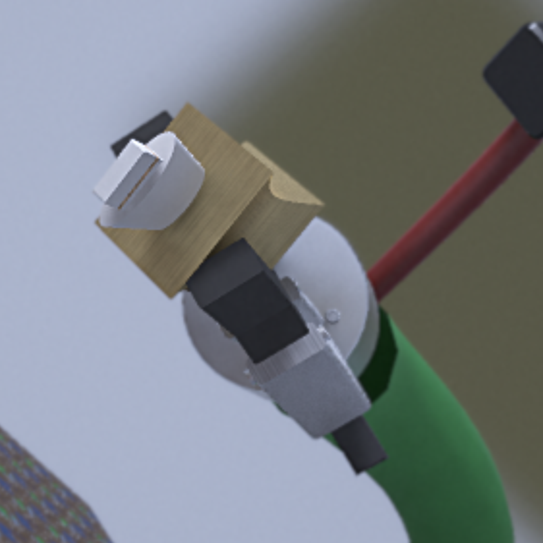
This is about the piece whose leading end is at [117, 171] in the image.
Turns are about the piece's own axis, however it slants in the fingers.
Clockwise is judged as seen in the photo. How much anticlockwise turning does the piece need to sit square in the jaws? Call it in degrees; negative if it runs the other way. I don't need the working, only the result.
-16
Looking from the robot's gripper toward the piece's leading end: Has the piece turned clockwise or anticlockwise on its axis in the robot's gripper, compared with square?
Clockwise
